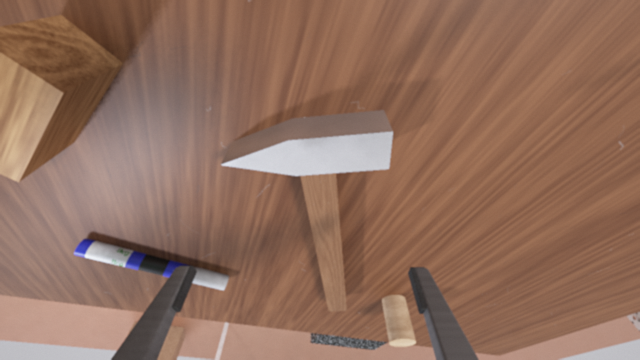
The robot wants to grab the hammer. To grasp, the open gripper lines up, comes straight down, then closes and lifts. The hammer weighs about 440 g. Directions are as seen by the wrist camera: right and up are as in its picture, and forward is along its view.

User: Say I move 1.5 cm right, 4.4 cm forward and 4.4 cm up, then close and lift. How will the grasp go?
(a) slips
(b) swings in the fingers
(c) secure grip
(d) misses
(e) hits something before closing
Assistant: c

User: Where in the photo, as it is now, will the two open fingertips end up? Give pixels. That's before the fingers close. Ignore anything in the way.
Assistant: (251, 177) and (406, 178)
